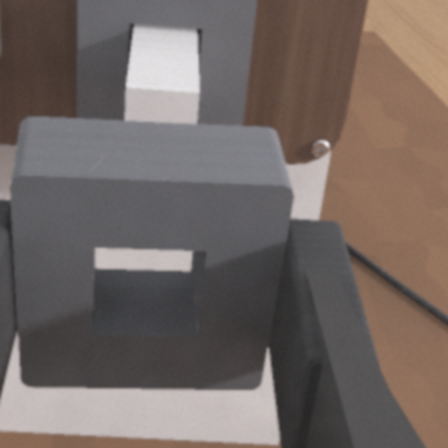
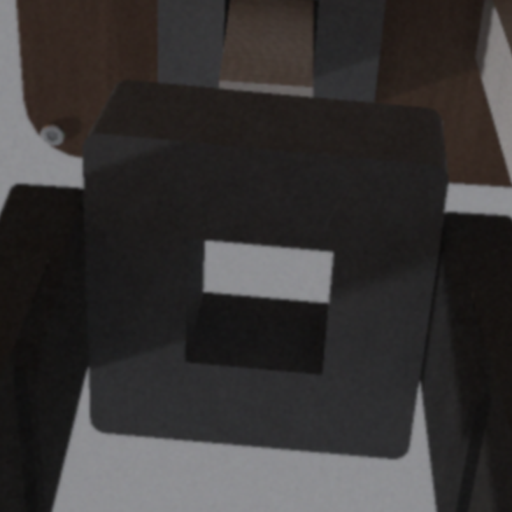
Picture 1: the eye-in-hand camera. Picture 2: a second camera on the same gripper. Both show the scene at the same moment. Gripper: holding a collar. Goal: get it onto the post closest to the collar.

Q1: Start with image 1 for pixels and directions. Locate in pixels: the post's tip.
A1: (160,124)
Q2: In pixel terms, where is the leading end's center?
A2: (145,229)
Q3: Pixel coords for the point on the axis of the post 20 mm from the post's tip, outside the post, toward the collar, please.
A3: (158,171)
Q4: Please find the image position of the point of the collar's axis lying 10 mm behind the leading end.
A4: (146,266)
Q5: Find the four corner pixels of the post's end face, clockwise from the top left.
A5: (126,87), (199,92), (193,159), (123,155)
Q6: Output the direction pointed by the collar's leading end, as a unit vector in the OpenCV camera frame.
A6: [-0.07, -0.65, 0.76]
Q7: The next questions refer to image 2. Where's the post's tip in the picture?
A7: (263,127)
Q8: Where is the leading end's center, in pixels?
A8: (269,241)
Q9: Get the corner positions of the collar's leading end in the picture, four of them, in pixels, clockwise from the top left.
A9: (113,77), (444,108), (405,383), (116,357)
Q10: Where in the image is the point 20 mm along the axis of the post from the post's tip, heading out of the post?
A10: (259,192)
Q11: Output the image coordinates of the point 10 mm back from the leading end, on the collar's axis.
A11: (262,280)
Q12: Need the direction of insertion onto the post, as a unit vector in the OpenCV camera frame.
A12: [-0.01, -0.59, 0.80]
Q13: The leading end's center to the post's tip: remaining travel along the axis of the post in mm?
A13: 36 mm
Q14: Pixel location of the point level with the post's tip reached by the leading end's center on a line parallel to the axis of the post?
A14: (275,114)
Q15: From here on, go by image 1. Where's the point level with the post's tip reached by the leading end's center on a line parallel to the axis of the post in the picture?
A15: (151,134)
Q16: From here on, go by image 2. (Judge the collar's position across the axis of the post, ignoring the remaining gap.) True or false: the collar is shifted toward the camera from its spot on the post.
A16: True
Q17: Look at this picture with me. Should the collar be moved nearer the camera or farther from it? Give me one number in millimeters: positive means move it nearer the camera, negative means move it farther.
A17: -2 mm
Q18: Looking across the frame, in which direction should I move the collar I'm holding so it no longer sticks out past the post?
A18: To the left.
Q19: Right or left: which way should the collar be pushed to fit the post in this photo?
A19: It should be pushed to the left.
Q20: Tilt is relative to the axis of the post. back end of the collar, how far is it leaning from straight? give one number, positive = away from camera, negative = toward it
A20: -4°
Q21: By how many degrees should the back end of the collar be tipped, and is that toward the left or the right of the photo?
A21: 3°, toward the right.
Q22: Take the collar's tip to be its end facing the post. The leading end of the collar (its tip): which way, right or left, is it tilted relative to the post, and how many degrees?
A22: Right, 3°
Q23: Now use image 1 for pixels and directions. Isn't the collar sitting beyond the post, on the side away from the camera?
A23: Yes
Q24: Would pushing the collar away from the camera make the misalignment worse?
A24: Yes
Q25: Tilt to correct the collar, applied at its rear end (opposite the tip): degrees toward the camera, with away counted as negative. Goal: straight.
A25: 4°
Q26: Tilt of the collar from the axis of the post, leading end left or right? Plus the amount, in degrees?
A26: 3° left
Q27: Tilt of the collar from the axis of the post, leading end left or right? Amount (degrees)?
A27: 3° left
